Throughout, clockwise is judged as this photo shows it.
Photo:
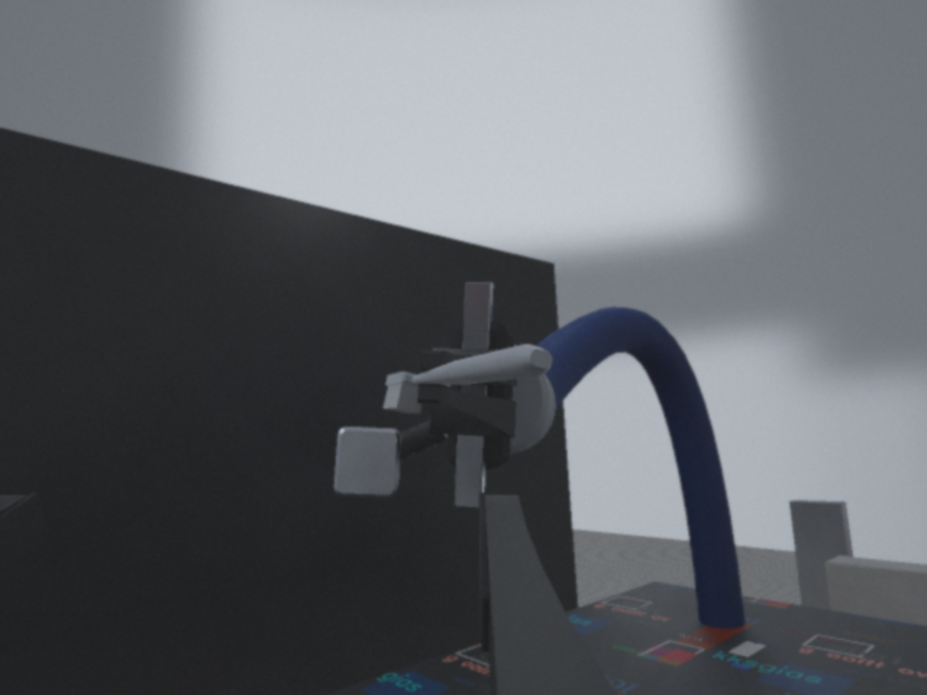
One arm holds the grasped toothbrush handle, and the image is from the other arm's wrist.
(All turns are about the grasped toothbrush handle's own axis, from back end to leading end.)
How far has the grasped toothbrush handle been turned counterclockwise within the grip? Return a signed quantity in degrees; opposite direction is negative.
-9
